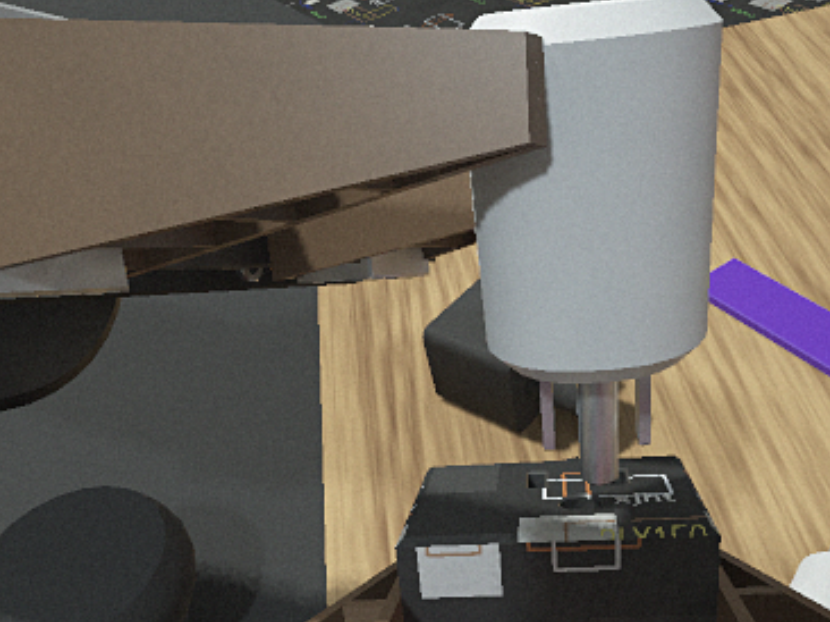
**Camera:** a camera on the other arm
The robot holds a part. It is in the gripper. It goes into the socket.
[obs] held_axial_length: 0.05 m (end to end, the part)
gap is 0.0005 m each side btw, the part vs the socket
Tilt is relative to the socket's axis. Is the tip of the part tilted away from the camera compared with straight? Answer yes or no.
yes
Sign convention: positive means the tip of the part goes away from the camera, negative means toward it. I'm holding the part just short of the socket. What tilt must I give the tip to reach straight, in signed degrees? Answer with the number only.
-11
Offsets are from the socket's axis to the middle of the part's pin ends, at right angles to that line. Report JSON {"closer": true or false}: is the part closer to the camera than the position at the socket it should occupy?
{"closer": true}
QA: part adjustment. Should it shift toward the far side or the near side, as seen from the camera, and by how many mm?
Far side, 12.2 mm
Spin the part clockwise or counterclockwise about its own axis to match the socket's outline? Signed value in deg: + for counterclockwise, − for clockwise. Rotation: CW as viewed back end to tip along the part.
1
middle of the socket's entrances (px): [578, 488]
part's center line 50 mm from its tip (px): [585, 8]
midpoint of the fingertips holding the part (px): [622, 117]
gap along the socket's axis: 8.7 mm
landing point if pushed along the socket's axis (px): [598, 517]
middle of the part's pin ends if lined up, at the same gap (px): [577, 432]
